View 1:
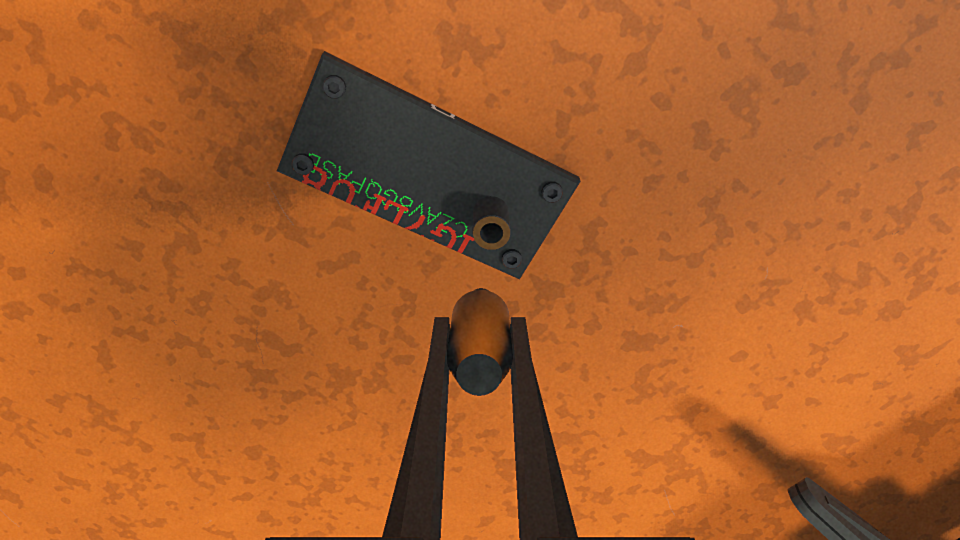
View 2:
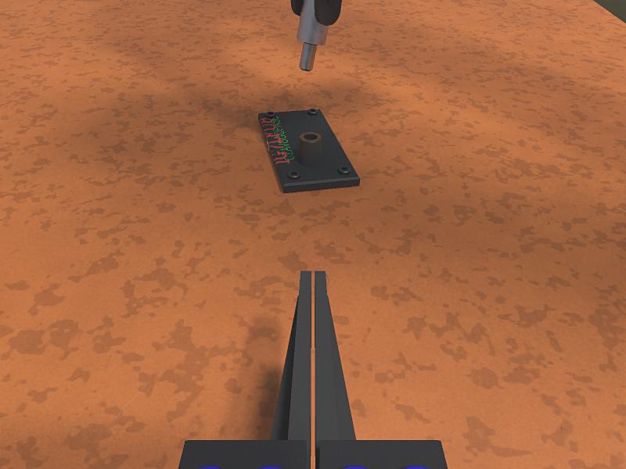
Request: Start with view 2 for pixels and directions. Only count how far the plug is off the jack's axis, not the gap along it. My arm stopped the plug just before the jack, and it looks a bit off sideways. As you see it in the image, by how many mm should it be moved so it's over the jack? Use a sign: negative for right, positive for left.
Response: -2.8 mm

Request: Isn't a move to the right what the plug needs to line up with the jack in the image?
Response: Yes

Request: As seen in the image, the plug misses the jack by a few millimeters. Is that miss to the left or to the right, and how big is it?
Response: To the left, 2.8 mm

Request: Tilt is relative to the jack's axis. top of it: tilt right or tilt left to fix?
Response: left

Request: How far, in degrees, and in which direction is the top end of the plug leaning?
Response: 10° to the right

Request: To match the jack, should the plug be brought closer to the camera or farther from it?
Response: Closer

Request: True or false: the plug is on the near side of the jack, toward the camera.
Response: False

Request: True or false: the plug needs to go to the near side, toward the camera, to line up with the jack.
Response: True

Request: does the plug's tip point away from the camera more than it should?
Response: no

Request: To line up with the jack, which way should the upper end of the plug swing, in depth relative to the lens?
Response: Toward the lens

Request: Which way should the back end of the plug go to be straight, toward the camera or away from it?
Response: Toward the camera, by 9°.
